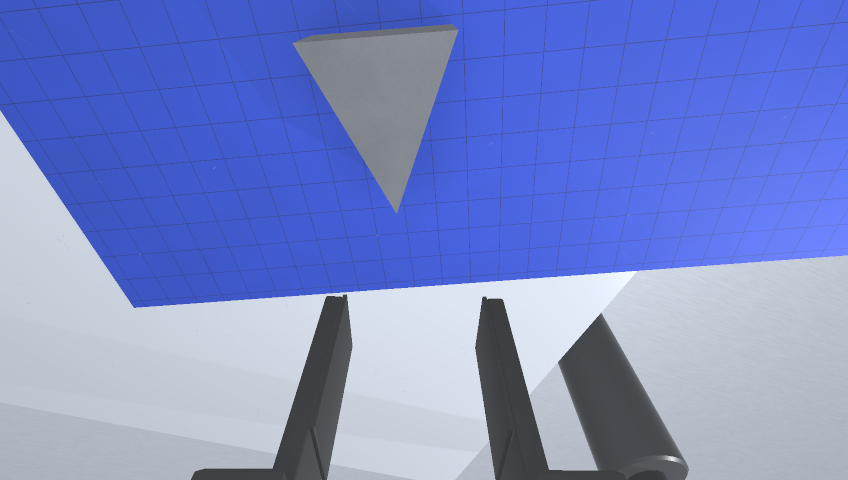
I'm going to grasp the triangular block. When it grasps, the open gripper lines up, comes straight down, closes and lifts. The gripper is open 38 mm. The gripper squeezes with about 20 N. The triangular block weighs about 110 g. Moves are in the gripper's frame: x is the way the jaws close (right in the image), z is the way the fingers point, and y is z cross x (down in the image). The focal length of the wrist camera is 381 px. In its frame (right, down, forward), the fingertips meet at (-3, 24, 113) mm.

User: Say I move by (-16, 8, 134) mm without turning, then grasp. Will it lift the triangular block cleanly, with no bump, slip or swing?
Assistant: Yes

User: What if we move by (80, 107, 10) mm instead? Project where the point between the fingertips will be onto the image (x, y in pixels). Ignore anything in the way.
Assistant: (579, 472)

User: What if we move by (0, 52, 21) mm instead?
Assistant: (413, 375)

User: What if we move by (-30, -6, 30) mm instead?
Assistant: (329, 247)

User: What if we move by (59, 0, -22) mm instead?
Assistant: (647, 390)
